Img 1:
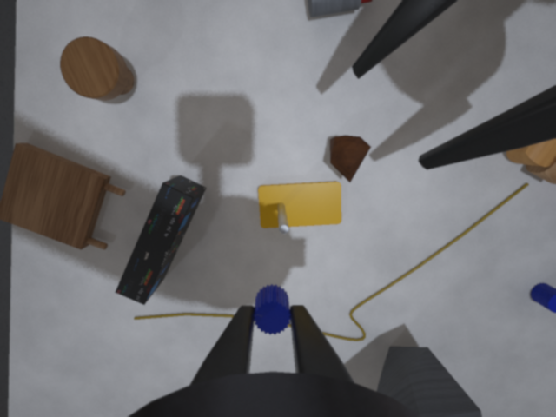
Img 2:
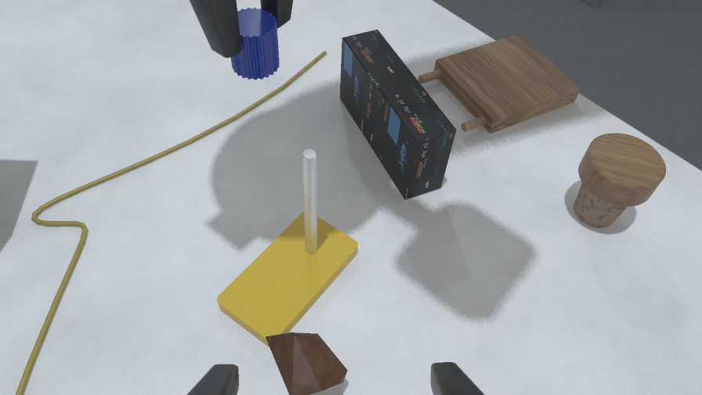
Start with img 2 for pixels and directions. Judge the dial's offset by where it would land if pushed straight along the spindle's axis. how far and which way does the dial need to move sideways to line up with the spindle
17 mm right
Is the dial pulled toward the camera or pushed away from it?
pushed
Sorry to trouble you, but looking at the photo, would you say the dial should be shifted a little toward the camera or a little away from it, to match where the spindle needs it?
toward
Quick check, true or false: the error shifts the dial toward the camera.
False
